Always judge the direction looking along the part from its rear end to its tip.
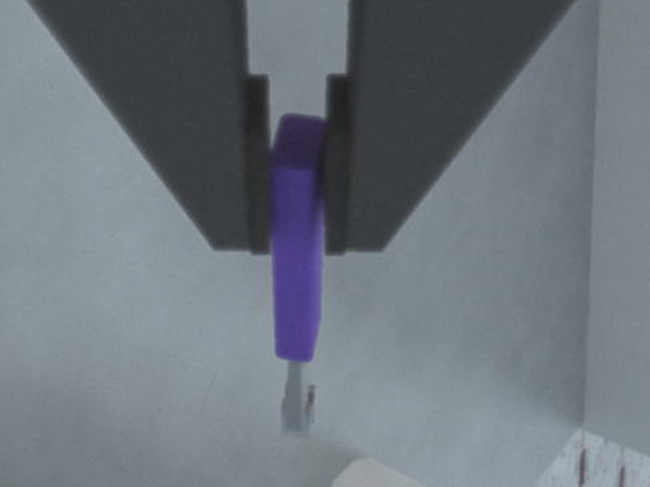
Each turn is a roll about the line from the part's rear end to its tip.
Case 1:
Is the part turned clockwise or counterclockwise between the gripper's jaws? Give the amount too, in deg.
10° clockwise
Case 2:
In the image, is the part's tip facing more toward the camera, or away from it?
away
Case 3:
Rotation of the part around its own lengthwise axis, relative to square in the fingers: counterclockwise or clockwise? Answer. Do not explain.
clockwise
